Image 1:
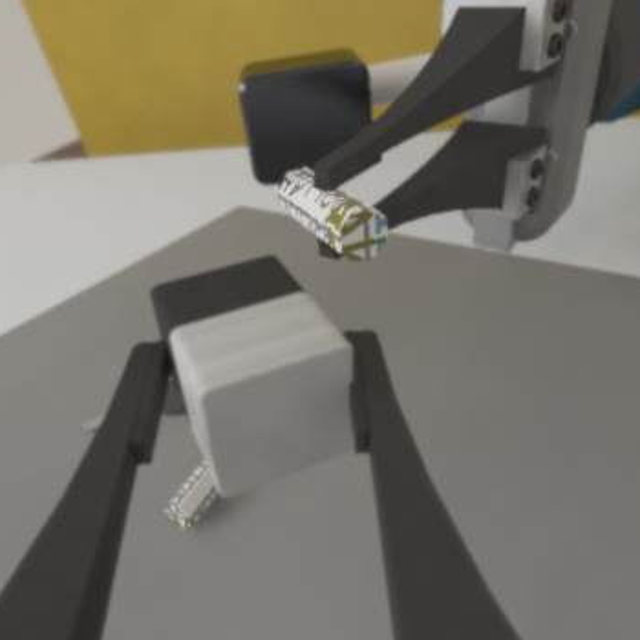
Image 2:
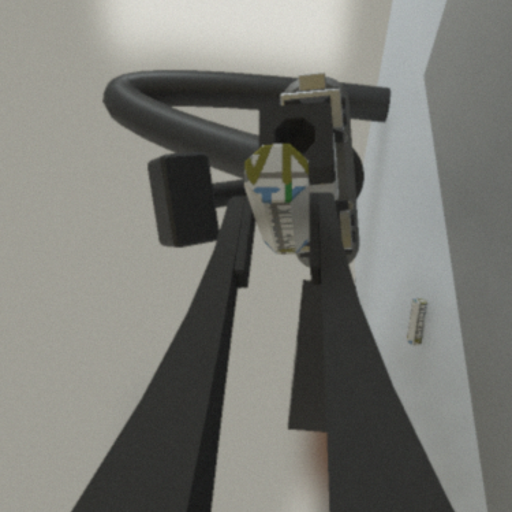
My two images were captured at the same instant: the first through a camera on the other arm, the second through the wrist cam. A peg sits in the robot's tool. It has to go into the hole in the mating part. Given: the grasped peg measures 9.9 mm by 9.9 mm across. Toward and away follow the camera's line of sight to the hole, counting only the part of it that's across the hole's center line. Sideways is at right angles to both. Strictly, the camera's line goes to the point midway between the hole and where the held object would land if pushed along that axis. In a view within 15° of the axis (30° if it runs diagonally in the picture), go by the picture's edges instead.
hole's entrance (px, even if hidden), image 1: [223, 323]
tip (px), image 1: [364, 235]
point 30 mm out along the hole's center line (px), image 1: [173, 239]
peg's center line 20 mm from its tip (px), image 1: [318, 204]
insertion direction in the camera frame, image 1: [0.41, 0.58, -0.71]
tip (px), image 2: [286, 232]
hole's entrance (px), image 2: [295, 135]
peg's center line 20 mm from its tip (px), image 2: [280, 197]
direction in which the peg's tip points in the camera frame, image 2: [-0.03, 0.33, 0.94]
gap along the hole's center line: 12 mm
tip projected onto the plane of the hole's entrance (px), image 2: [294, 248]
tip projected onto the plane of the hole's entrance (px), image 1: [399, 267]
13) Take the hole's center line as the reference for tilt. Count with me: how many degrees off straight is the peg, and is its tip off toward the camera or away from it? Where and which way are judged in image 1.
6 degrees, toward the camera.
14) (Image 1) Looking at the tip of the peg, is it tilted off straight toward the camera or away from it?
Toward
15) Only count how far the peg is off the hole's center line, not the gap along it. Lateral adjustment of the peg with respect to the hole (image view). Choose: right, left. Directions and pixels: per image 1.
Left
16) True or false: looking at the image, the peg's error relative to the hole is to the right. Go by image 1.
True
